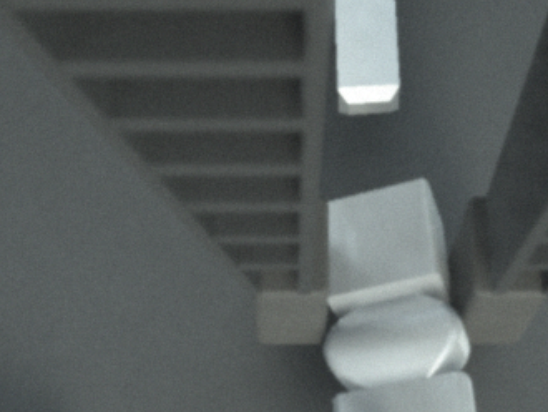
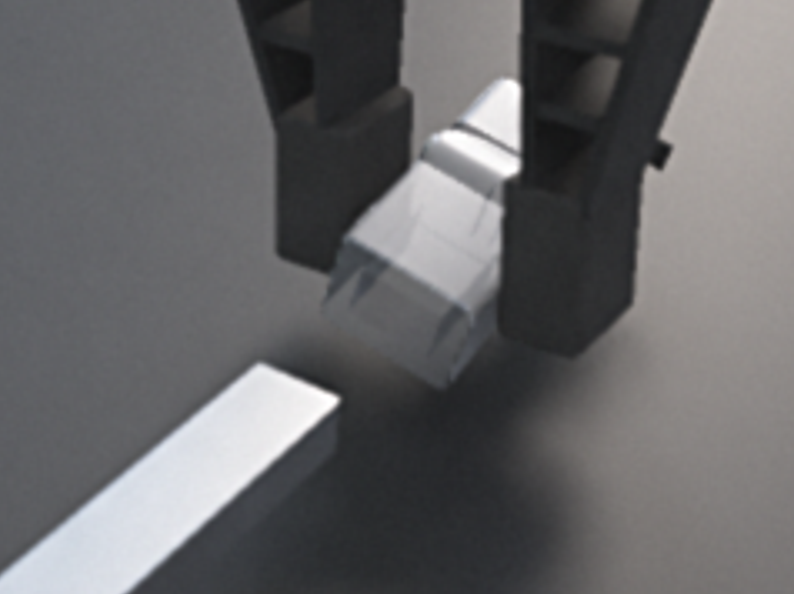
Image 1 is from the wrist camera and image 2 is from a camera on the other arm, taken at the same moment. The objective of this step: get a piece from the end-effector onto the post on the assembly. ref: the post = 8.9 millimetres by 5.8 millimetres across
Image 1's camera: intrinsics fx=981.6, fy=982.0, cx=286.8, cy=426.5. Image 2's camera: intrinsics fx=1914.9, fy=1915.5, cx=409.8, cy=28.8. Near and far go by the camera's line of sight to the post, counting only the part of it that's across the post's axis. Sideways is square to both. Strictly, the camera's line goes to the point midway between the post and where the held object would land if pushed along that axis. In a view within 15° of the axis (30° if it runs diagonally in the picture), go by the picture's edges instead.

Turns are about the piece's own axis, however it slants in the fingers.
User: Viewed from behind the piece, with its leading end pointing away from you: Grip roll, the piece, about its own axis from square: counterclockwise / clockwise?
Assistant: Counterclockwise
